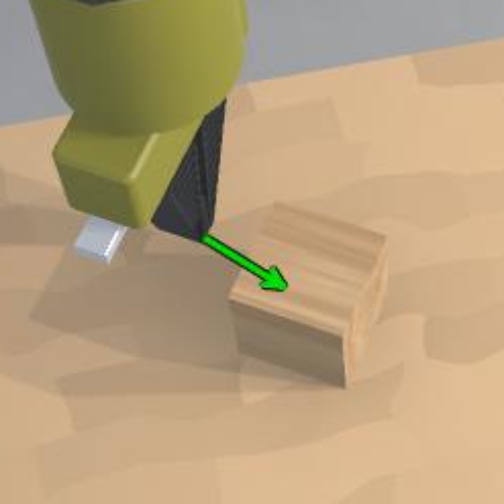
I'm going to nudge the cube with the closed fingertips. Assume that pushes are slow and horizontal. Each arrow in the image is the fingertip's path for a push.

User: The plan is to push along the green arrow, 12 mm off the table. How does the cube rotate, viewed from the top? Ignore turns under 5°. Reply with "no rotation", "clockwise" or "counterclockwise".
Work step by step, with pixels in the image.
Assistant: The push goes from [206, 238] to [282, 285].
In the image, it goes mostly right.
The center of mass is at [311, 295]. Projected to the push's height, it's at [312, 306].
The push's line passes through the center of mass.
Pushing right, through the center of mass, slides it with almost no turn.
Answer: no rotation
